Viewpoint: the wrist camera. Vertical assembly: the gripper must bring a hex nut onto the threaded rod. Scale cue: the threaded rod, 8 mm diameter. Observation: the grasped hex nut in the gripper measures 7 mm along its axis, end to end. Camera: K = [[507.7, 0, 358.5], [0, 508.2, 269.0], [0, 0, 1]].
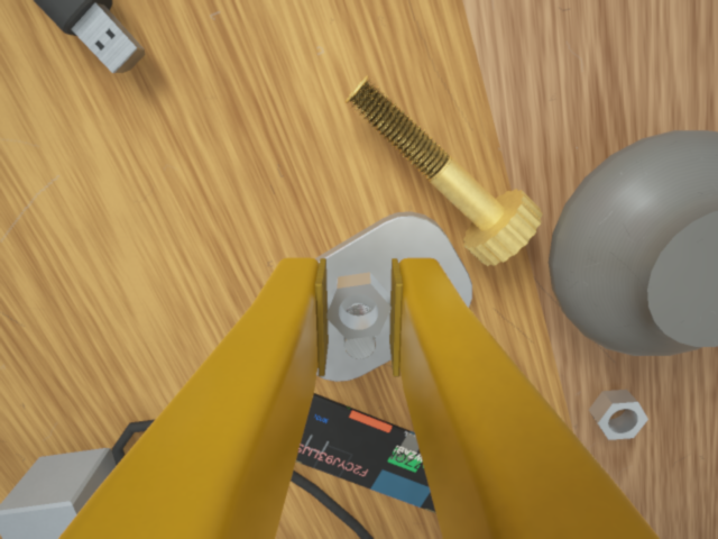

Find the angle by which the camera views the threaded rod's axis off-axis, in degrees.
29
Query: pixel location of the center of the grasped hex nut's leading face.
x=358, y=299
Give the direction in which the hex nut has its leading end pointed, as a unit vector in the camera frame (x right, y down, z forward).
[0.00, -0.37, 0.93]
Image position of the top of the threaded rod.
x=359, y=345
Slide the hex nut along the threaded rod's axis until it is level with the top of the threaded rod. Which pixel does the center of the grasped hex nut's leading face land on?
x=358, y=298
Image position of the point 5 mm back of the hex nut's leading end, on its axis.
x=358, y=308
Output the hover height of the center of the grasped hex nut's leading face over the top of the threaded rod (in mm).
0
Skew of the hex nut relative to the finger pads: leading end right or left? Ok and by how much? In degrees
0°
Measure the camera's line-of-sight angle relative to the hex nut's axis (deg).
25
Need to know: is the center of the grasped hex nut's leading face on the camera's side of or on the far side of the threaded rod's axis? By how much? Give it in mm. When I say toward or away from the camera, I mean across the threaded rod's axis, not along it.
12 mm to the camera's side
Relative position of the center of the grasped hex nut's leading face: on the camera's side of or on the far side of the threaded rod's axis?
camera's side
